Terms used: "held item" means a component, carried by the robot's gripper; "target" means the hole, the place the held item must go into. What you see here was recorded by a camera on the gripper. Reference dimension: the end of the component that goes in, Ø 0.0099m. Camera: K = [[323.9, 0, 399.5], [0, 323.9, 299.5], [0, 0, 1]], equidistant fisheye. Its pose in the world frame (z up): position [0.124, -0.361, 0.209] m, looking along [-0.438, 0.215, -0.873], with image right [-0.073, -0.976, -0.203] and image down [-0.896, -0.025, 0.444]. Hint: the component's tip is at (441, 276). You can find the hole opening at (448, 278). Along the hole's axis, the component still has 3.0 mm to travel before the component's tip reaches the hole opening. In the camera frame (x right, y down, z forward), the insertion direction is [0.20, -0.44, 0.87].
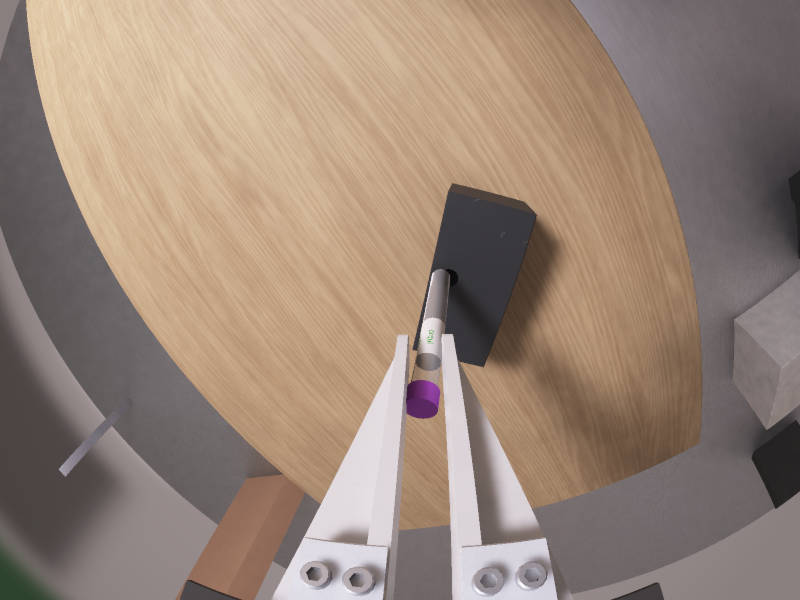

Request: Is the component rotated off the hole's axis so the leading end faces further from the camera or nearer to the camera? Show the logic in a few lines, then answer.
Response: If it were straight, the component would be seen about 23° from end-on
It's seen about 31° from end-on
Its rear end leans 31 - 23 = 8° further from the camera, so its leading end points nearer to the camera
Final answer: Nearer

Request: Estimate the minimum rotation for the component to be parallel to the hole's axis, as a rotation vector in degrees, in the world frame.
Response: [-1, 9, 0]

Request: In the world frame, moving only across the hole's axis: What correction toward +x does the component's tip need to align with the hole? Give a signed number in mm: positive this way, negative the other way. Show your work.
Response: Move to the right ≈ 4.3 mm, along [-0.20, -0.98, 0.00]
Move further from the camera ≈ 1.3 mm, along [-0.98, 0.20, 0.00]
x: 4.3 × -0.2 + 1.3 × -0.98 = -2.1 mm
Final answer: -2.1

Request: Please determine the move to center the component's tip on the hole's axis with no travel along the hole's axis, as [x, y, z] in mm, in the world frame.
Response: [-2.2, -3.9, 0.0]

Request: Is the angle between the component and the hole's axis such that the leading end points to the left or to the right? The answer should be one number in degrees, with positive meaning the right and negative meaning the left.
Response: -2

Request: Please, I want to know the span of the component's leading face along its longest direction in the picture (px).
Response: 17 px

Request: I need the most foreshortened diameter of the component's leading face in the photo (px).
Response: 14 px

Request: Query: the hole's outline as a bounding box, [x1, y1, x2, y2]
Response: [439, 269, 458, 286]

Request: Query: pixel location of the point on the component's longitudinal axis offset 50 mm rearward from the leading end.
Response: (431, 339)

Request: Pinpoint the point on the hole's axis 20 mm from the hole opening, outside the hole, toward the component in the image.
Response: (445, 293)

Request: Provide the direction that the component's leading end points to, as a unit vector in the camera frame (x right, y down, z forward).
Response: [0.18, -0.57, 0.80]

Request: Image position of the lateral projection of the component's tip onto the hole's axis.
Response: (448, 280)

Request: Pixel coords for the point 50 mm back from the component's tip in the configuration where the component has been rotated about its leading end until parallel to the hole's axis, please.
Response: (429, 324)

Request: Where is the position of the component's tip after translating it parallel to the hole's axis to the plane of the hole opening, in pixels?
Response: (441, 274)
